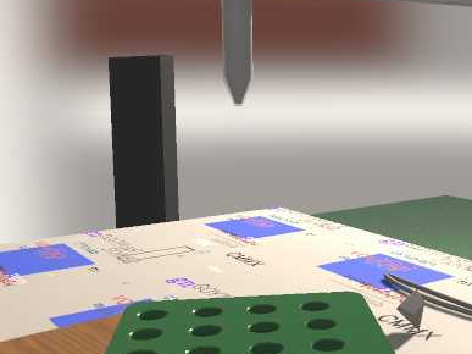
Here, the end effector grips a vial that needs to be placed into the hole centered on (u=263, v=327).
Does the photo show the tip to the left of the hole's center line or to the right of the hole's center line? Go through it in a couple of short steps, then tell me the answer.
Tip at (238, 106), hole at (263, 327)
Gap along the axis ≈ 80.1 mm
Pushed straight in, it lands at (243, 329)
Its miss has a component of 20.3 px to the left
Scale that way ≈ 2.8 px/mm
Offset = 20.3 / 2.8 = 7.3 mm
Final answer: left
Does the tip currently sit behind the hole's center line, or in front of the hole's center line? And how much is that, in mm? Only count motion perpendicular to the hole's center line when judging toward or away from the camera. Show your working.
Tip at (238, 106), hole at (263, 327)
Gap along the axis ≈ 80.1 mm
Pushed straight in, it lands at (243, 329)
Its miss has a component of 1.4 px toward the viewer
Scale that way ≈ 0.96 px/mm
Offset = 1.4 / 0.96 = 1.5 mm
Final answer: in front, 1.5 mm
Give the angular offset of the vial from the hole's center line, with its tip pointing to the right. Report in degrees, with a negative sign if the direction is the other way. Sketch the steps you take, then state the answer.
Tip at (238, 106)
30 mm back along its center line: (237, 17)
If it were straight, that would be at (236, 17)
The difference has a component of 0.7 px to the right
At about 2.99 px/mm, that's 0.7 / 2.99 = 0.2 mm
Its upper end leans asin(0.2 / 30) = 0° that way
Final answer: 0
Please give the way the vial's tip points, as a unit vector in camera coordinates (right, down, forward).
[-0.01, 0.99, 0.16]
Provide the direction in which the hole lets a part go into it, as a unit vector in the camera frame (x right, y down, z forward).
[0.00, 0.99, 0.13]
